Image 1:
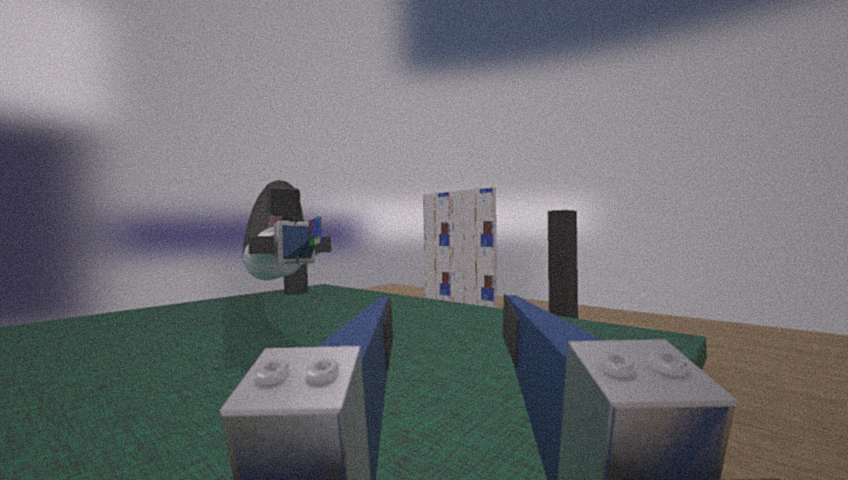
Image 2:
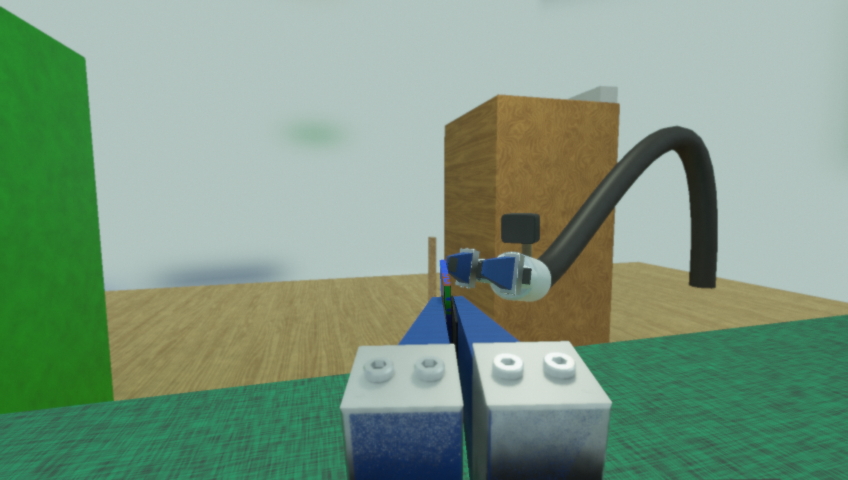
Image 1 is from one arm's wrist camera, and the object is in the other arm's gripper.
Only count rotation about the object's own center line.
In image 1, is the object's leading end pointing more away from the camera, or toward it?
Toward
